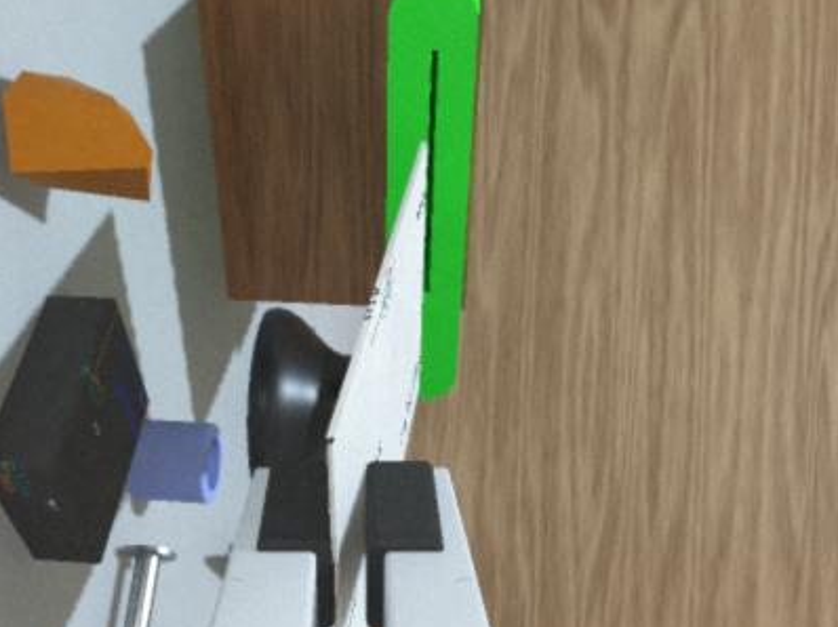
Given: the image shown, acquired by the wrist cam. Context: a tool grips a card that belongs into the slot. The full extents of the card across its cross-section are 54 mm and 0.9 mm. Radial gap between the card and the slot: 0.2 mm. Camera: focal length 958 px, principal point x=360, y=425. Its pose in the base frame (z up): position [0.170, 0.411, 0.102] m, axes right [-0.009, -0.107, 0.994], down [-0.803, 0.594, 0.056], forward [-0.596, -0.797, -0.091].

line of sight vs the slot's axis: 22°
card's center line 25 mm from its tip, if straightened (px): x=412, y=341

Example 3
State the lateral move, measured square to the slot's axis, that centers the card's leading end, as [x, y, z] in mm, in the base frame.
[7.3, 0.0, 0.3]

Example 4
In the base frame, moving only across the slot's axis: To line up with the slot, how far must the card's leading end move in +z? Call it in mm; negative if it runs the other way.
0.3
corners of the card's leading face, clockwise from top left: x=421, y=148, x=426, y=149, x=419, y=380, x=415, y=380

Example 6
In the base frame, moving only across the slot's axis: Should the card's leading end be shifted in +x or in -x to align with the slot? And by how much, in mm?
7.3 mm +x

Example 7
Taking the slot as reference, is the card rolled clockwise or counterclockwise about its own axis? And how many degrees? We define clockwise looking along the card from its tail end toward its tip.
0°
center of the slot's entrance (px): x=430, y=181
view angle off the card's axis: 30°
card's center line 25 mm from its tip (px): x=402, y=343
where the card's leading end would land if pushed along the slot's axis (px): x=427, y=212

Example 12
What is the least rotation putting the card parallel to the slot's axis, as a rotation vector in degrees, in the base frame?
[4, 0, -1]
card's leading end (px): x=420, y=274

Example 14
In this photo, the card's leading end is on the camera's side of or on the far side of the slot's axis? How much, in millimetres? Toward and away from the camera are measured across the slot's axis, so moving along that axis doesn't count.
7.3 mm to the far side
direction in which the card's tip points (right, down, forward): [0.17, -0.61, 0.77]
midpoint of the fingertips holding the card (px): x=351, y=500

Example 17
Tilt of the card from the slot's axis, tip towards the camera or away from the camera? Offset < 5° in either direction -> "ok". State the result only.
ok

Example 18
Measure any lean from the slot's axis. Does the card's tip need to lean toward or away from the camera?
It needs to lean away from the camera.
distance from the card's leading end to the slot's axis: 7.3 mm
